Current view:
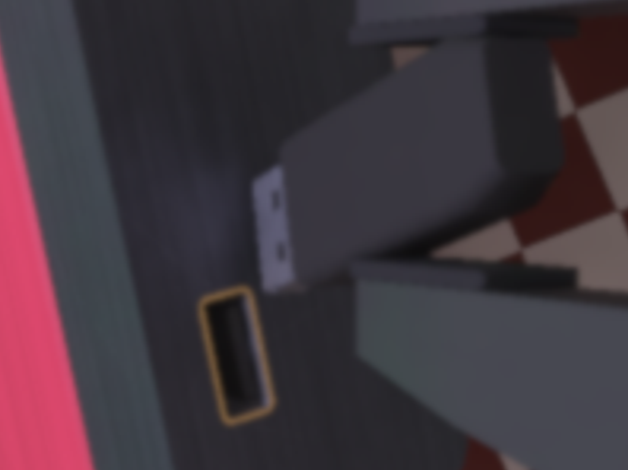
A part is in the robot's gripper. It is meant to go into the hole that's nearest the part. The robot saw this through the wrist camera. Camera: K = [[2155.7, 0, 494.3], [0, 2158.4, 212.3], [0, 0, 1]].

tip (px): (277, 236)
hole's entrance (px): (236, 355)
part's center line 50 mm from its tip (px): (503, 116)
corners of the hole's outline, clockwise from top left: (201, 302), (246, 289), (271, 406), (227, 421)
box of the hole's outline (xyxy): [201, 289, 271, 421]
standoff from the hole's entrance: 3 mm
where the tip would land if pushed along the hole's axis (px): (264, 235)
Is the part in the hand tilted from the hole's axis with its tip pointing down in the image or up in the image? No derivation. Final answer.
down
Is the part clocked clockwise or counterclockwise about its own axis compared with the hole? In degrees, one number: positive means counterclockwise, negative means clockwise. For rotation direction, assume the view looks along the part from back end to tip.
-13
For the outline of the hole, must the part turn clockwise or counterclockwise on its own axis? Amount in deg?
counterclockwise, 13°
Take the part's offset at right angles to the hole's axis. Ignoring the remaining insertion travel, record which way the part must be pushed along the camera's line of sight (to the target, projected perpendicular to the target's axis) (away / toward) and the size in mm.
Toward, 1 mm
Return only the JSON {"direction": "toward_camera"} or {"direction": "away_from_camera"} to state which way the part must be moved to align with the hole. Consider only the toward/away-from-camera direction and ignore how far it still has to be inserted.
{"direction": "toward_camera"}
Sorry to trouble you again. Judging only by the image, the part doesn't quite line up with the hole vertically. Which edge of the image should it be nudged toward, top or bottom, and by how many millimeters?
Bottom, 13 mm
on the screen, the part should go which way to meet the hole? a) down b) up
a
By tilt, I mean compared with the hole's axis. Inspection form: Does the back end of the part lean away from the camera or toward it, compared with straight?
The back end leans 6° toward the camera.
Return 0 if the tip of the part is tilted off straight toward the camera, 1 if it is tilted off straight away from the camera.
1
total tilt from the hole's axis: 14°
